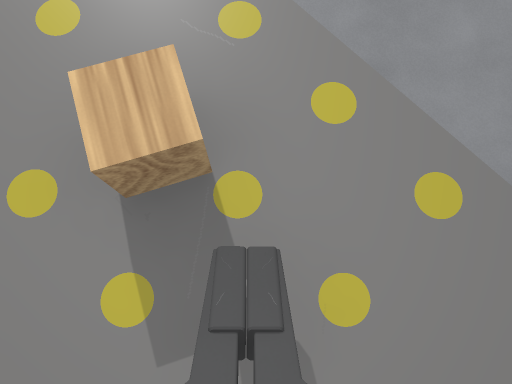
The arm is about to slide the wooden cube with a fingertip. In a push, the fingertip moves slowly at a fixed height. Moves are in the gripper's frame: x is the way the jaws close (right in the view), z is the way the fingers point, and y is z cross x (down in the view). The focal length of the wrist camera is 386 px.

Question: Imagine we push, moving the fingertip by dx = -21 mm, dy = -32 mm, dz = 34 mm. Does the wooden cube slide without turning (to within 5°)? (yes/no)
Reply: no

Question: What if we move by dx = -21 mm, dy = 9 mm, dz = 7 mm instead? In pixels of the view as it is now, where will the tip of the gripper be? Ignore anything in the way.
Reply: (187, 267)

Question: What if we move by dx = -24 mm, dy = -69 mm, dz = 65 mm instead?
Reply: (184, 4)

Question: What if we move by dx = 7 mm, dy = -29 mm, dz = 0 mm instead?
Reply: (270, 186)

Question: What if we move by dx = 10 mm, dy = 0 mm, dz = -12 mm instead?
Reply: (280, 287)
